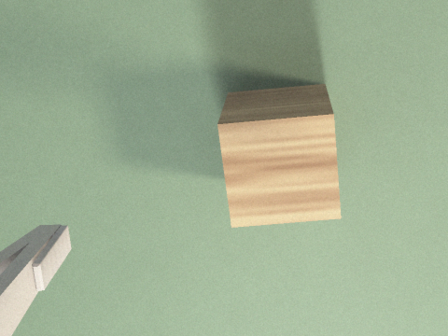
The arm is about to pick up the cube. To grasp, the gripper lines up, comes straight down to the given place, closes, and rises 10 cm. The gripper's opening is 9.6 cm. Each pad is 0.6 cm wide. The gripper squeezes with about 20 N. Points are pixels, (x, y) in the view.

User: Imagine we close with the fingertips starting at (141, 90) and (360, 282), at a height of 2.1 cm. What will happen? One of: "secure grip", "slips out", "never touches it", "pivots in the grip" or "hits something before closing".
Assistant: slips out
